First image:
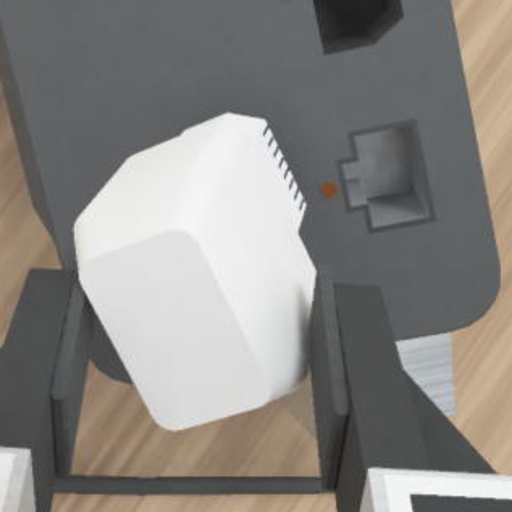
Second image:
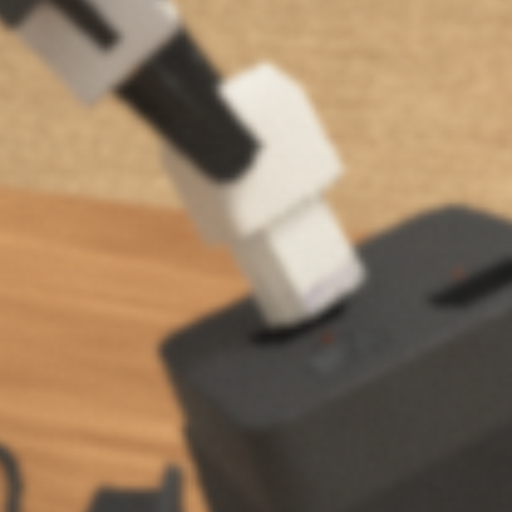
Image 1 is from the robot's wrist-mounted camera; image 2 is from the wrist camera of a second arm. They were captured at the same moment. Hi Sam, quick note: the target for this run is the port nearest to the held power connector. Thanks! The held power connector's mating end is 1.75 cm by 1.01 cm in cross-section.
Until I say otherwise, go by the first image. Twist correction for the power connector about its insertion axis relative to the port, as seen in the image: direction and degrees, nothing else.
clockwise 12.5°
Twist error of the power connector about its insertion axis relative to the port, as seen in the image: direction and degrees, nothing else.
counterclockwise 12.5°
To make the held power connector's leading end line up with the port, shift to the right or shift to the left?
left
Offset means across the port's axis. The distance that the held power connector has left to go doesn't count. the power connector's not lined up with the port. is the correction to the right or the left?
to the left
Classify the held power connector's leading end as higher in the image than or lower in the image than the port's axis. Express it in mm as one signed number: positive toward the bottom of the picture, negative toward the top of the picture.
-5.0
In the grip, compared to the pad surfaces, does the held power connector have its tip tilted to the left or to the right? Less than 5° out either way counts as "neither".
right
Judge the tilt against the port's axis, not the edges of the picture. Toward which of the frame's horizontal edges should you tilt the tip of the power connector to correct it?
Toward the bottom edge
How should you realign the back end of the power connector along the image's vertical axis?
Tilt it up
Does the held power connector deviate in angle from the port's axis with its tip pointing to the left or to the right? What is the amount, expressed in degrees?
8.0° right
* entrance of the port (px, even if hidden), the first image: (239, 206)
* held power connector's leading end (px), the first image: (249, 175)
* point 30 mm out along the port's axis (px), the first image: (228, 282)
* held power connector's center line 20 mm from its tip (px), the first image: (218, 241)
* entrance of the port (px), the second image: (300, 323)
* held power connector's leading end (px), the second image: (322, 298)
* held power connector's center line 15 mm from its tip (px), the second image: (282, 222)
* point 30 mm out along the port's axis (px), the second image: (244, 164)
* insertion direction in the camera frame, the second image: [0.31, 0.89, 0.34]
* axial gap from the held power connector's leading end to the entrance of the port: 3.3 mm
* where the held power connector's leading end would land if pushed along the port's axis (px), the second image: (328, 315)
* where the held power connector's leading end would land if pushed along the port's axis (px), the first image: (250, 170)
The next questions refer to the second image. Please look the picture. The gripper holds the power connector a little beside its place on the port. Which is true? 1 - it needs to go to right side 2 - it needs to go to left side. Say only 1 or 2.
2
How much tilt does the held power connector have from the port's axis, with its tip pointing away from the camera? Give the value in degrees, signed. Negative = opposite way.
-7.5
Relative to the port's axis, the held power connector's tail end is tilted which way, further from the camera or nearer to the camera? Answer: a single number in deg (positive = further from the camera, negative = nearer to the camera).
7.5
